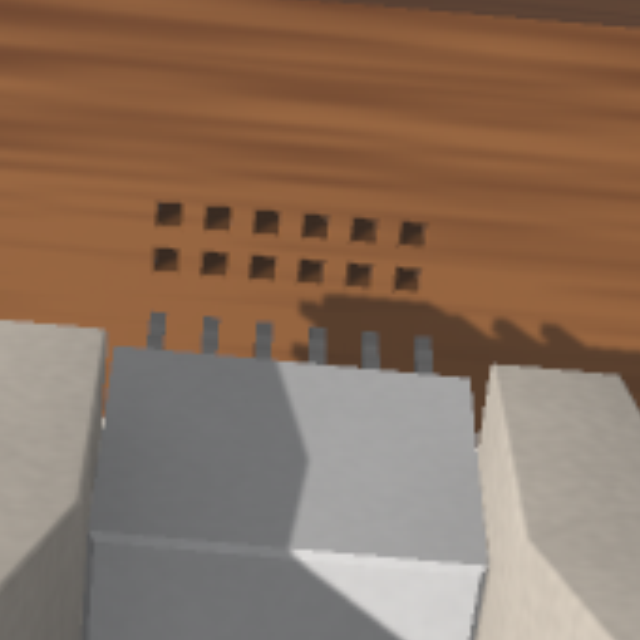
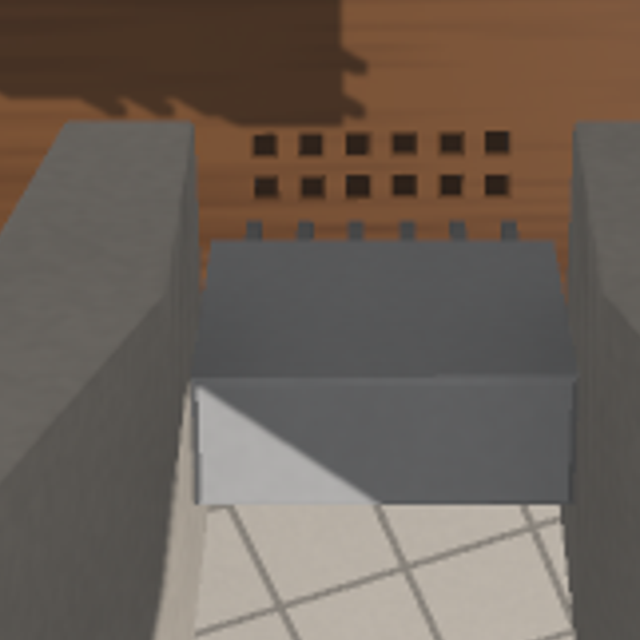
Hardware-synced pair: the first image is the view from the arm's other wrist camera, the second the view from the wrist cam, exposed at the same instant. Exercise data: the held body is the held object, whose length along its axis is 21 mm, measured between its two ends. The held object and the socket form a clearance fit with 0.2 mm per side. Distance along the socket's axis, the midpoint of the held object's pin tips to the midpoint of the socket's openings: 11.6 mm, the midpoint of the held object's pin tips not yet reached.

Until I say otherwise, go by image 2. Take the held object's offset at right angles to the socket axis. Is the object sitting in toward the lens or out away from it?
in
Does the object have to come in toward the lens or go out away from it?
out
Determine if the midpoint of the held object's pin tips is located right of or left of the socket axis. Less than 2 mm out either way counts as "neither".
neither
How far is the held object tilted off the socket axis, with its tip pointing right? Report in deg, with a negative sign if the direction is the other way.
0
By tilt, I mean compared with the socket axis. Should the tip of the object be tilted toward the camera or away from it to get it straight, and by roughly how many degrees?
Toward the camera, 5°
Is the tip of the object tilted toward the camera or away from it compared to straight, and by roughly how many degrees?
Away from the camera, 5°
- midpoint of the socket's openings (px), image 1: [290, 248]
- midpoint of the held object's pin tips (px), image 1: [287, 354]
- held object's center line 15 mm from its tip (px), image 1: [283, 526]
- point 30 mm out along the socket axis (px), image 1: [293, 522]
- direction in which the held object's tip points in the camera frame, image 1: [0.02, -0.58, 0.82]
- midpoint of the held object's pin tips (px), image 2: [381, 251]
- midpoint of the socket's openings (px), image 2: [380, 165]
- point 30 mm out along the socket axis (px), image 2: [379, 459]
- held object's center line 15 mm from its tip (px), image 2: [383, 379]
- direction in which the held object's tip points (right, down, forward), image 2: [-0.01, -0.43, 0.90]
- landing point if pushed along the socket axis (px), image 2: [381, 153]
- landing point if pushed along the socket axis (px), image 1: [287, 261]
